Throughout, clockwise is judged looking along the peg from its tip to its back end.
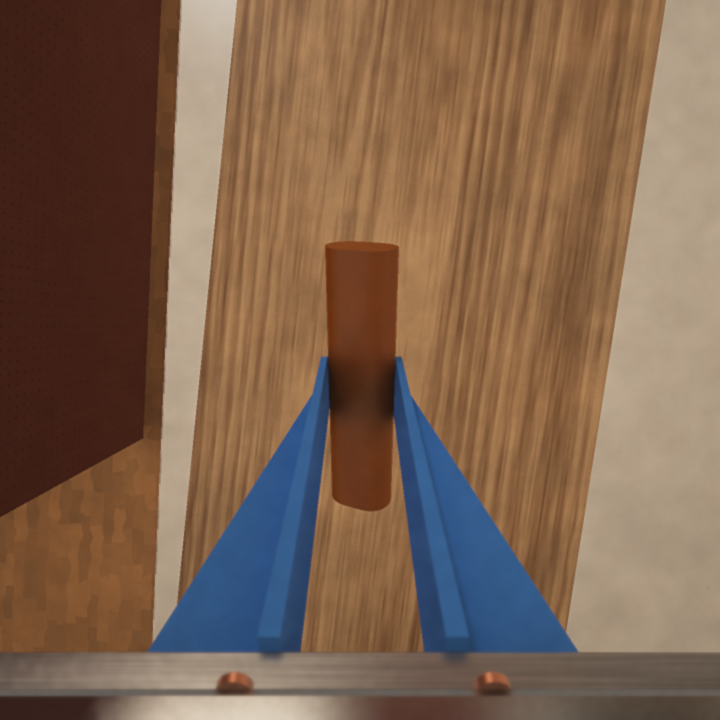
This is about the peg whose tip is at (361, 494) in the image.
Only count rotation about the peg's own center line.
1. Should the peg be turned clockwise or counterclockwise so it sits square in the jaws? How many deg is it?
clockwise, 22.2 degrees
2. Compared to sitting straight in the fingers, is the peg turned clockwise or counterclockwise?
counterclockwise
